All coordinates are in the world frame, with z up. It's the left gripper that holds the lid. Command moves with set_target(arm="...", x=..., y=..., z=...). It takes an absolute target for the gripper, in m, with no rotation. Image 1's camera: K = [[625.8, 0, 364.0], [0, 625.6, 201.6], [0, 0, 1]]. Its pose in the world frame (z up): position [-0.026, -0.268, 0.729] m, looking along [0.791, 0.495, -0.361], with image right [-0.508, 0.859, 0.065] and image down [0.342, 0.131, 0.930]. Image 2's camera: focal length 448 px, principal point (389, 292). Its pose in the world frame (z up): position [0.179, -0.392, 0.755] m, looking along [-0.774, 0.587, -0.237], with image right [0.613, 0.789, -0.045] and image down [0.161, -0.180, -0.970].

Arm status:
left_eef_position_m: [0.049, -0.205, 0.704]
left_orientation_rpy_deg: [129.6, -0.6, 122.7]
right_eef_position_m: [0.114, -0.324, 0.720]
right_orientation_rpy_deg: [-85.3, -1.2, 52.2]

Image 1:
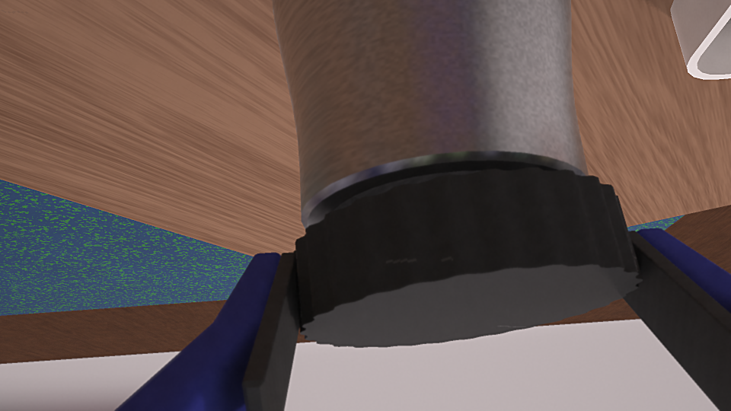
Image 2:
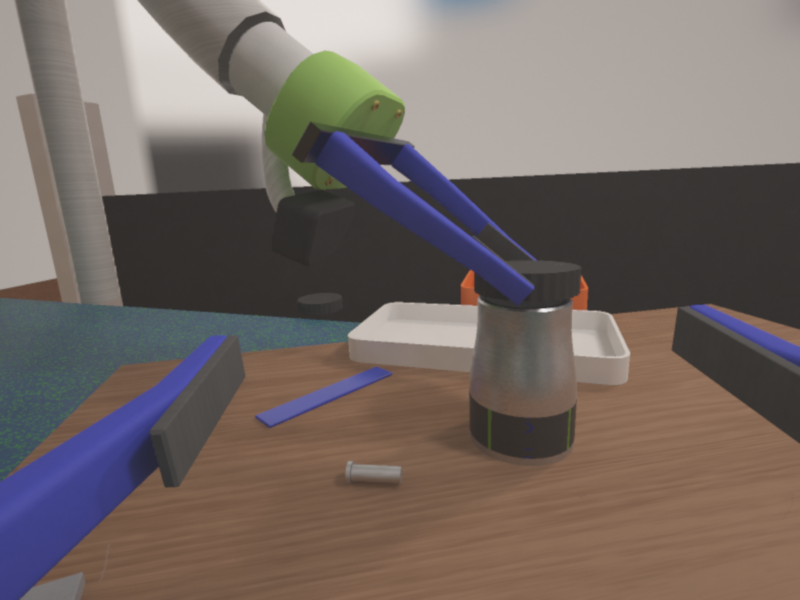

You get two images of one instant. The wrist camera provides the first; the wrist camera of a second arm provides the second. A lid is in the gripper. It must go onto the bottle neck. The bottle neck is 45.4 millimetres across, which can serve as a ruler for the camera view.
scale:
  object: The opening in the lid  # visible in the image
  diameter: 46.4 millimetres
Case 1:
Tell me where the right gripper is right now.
[0.114, -0.324, 0.720]
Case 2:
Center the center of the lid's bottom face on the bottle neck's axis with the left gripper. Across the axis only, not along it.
set_target(arm="left", x=0.049, y=-0.206, z=0.704)
